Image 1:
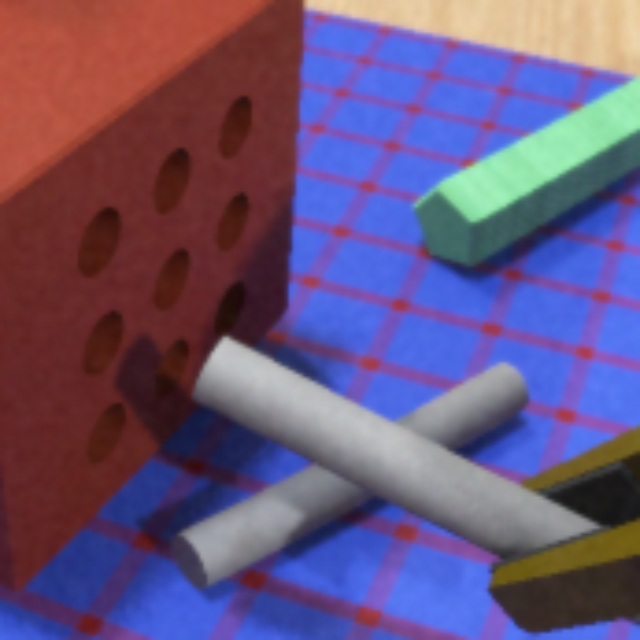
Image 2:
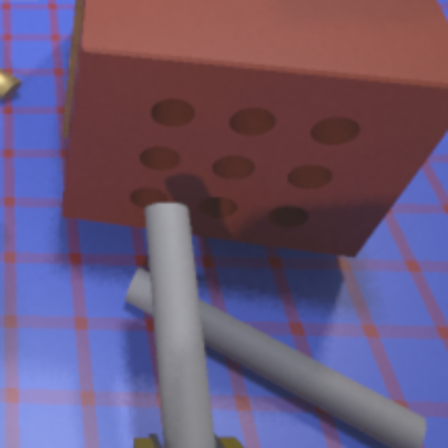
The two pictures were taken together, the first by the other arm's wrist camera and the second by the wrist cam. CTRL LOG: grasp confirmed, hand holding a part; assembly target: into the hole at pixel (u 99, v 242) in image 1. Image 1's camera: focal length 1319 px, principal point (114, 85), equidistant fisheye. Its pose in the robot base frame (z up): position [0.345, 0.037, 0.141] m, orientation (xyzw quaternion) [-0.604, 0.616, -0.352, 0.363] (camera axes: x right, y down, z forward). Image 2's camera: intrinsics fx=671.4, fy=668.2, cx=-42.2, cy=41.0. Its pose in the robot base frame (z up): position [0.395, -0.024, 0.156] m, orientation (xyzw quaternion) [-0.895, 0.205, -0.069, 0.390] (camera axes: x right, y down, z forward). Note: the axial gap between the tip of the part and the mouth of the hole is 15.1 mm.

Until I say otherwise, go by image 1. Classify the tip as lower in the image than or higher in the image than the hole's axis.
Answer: lower
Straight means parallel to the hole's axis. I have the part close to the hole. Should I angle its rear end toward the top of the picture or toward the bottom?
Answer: Top
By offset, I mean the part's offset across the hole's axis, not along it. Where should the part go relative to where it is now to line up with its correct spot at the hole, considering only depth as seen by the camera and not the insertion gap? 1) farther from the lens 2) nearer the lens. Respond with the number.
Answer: 2
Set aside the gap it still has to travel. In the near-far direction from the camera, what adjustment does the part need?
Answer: Move it nearer the camera.
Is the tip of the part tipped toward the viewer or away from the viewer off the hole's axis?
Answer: toward
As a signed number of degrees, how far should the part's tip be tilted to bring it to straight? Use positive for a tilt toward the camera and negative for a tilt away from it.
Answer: -13°
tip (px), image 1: (210, 368)
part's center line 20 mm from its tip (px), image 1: (362, 447)
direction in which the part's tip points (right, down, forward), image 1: [-0.85, -0.42, 0.32]
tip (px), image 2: (166, 210)
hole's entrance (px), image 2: (172, 113)
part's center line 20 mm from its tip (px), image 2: (176, 315)
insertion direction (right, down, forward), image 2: [0.18, -0.68, 0.71]
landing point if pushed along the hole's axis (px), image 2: (163, 150)
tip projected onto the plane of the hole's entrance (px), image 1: (104, 322)
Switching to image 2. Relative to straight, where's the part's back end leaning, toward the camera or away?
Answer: It's leaning away from the camera.
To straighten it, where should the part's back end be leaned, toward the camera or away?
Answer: It should be leaned toward the camera.
